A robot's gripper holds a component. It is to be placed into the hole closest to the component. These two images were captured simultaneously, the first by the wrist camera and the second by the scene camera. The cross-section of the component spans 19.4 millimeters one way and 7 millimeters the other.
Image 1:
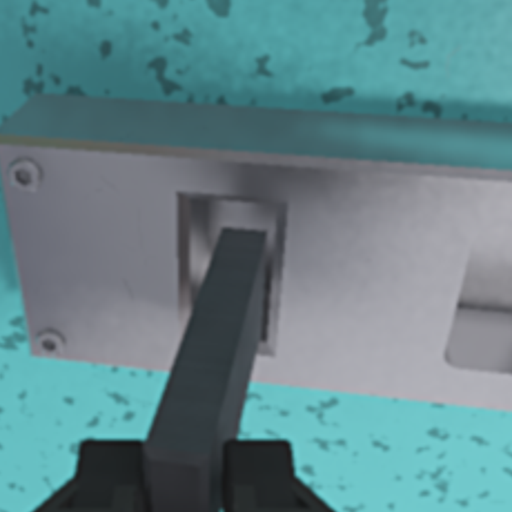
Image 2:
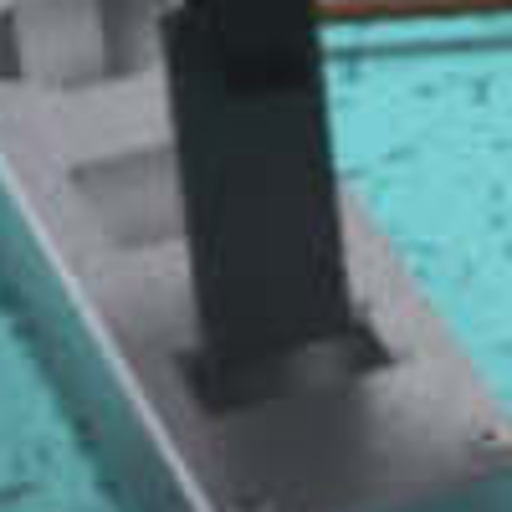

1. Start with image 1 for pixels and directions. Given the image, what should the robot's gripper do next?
It's lined up and straight, so push it straight in.
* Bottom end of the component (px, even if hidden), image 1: (243, 280)
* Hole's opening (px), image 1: (229, 279)
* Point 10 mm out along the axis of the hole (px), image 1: (219, 312)
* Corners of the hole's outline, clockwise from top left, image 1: (187, 202), (276, 209), (266, 348), (188, 339)
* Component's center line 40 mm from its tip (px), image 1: (195, 448)
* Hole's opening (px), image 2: (290, 357)
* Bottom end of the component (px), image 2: (277, 342)
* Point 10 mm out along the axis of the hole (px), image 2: (282, 293)
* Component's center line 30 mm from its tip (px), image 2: (254, 149)
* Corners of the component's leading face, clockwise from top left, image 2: (208, 350), (333, 316), (346, 335), (220, 369)
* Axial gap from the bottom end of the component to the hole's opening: 1.2 mm
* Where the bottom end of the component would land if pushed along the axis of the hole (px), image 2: (278, 350)
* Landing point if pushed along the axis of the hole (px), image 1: (244, 276)
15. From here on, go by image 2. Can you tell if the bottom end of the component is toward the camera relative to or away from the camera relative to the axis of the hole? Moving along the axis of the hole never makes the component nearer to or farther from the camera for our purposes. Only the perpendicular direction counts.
Away
